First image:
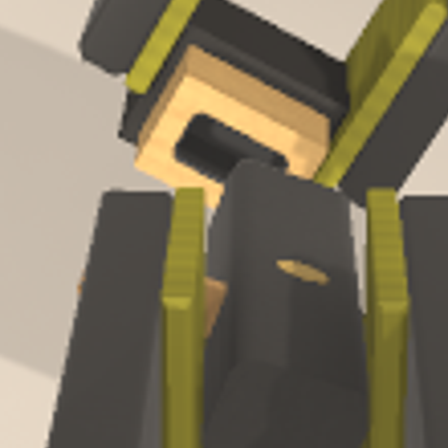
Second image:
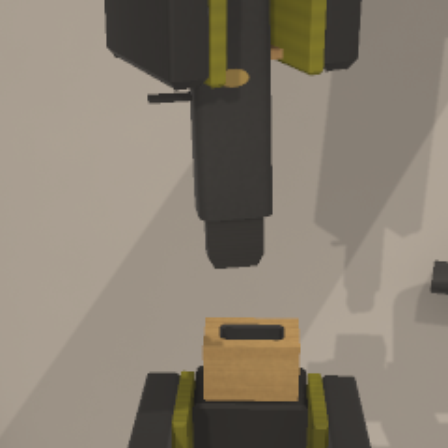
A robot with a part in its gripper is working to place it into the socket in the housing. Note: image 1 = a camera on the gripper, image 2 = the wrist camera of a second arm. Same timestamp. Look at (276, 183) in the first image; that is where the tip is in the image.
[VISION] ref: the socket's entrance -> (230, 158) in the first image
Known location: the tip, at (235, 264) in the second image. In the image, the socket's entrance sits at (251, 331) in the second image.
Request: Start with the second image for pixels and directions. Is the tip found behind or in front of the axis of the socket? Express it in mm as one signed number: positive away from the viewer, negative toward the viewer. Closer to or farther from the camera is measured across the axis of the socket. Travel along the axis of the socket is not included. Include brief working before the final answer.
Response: The second image: tip at (235, 264), socket at (251, 331)
The first image: tip at (276, 183), socket at (230, 158)
Let g be the gap along the axis, d the offset away from the second image's camera, and s the offset to the right in the second image
s ≈ -2.5 mm
In the second image it looks 9.3 mm out along the axis: 0.89 g + 0.45 d = 9.3
In the first image it looks 1.7 mm out along the axis: 0.33 g + 0.86 d - 0.39 s = 1.7
Solving: g = 12.4 mm, d = -3.9 mm
Answer: -3.9

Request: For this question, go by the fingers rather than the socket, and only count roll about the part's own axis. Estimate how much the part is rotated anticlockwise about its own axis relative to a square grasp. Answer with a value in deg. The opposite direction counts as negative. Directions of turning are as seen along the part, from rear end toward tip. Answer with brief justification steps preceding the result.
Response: Across its tip, its midline runs from (214, 265) to (256, 262)
Square in the fingers, that would run from (216, 268) to (253, 259)
So it's rolled about 20° clockwise
Answer: -20

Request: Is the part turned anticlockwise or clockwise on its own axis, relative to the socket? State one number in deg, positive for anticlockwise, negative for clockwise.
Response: 9

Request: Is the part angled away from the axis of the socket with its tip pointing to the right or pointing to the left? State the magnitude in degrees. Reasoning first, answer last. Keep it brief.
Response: Tip at (235, 264)
30 mm back along its center line: (228, 40)
If it were straight, that would be at (237, 41)
The difference has a component of 9.3 px to the left
At about 8.0 px/mm, that's 9.3 / 8.0 = 1.2 mm
Its rear end leans asin(1.2 / 30) = 2° that way, so its tip points to the right
Answer: 2° right

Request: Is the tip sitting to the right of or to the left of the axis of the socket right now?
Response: Left
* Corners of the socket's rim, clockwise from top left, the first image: (198, 113), (288, 161), (263, 202), (173, 155)
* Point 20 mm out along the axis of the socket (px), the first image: (224, 242)
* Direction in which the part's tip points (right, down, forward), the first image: [0.01, -0.39, 0.92]
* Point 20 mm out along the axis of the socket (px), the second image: (254, 201)
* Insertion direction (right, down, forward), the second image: [0.00, 0.86, 0.51]
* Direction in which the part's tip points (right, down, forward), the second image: [0.03, 0.87, 0.49]
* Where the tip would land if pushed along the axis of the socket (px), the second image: (234, 343)
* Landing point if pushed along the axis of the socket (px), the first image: (277, 134)
